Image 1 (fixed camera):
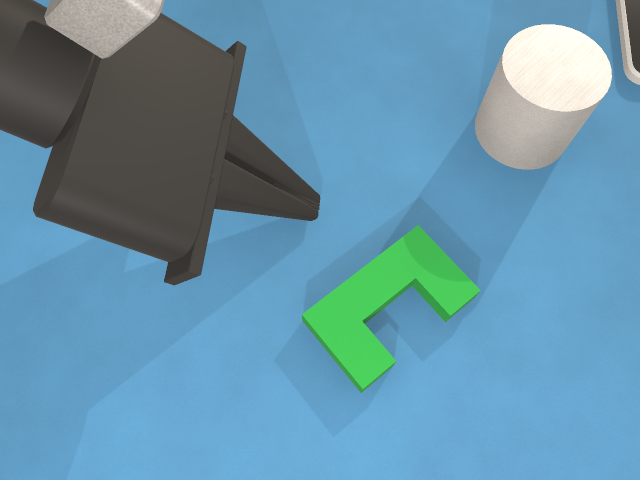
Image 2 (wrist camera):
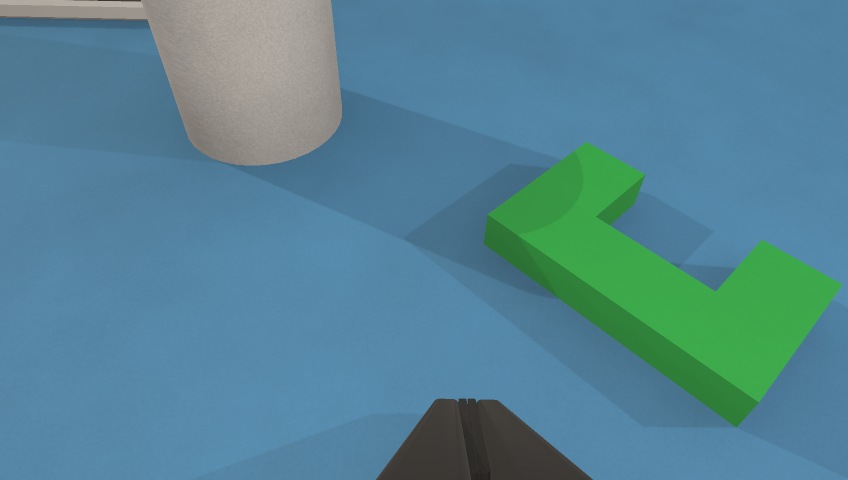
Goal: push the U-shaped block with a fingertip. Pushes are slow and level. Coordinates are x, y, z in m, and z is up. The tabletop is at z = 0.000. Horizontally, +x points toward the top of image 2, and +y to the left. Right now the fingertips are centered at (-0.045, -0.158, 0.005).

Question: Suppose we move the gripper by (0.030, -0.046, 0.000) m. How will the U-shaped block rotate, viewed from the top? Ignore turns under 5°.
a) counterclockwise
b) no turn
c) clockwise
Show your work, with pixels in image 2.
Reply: The push goes from (466, 410) to (645, 301).
In image 2, it goes mostly right.
The center of mass is at (643, 269).
The push's line passes below the center of mass.
Pushing right, below the center of mass, turns it counterclockwise.
Answer: a
